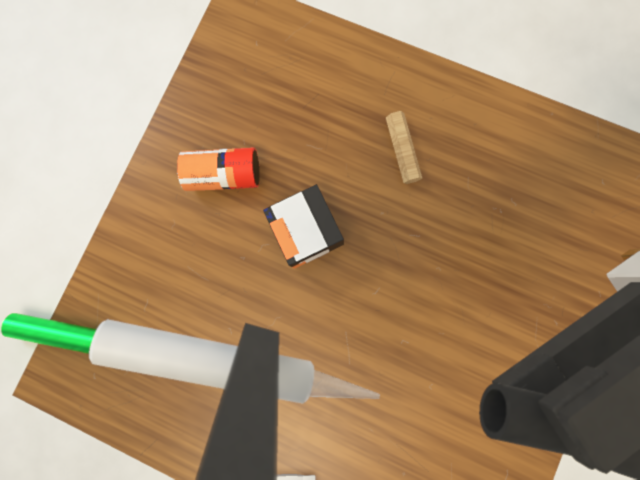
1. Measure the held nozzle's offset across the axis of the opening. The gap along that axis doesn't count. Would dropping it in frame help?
No

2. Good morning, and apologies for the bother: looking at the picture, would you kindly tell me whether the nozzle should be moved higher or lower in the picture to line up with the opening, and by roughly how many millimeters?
Higher, by 3 mm

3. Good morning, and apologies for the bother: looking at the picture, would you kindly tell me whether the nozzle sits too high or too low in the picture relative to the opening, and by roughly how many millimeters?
Too low, by 3 mm

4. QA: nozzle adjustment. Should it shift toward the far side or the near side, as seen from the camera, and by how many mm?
Near side, 13 mm

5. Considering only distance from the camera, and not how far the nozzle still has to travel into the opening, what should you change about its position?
Move it closer to the camera

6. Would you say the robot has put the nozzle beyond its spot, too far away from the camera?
Yes
